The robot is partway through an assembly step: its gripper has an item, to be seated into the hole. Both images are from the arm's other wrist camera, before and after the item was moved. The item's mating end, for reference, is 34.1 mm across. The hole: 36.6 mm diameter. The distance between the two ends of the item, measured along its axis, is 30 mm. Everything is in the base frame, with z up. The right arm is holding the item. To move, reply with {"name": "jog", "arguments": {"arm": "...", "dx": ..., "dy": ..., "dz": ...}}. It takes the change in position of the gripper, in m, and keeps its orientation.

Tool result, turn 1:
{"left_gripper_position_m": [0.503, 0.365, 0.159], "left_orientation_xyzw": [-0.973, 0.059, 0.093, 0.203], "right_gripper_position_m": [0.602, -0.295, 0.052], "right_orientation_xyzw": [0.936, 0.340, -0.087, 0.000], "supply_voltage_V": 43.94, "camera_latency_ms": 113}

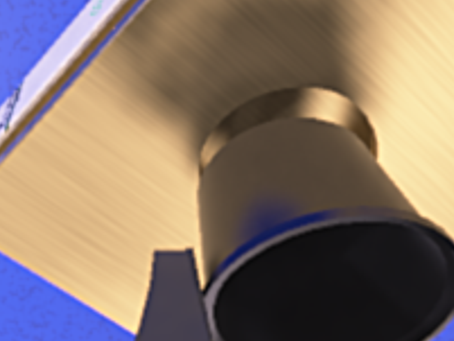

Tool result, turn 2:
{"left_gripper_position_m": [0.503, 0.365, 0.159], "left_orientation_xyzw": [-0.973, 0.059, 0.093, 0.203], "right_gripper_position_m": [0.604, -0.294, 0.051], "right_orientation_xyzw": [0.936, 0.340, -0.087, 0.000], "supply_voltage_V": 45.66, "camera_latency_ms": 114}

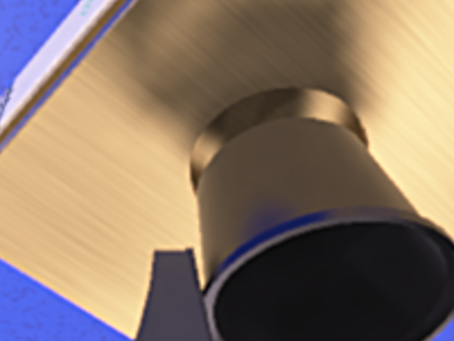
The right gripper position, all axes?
[0.604, -0.294, 0.051]
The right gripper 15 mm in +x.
{"name": "jog", "arguments": {"arm": "right", "dx": 0.015, "dy": 0.000, "dz": 0.000}}
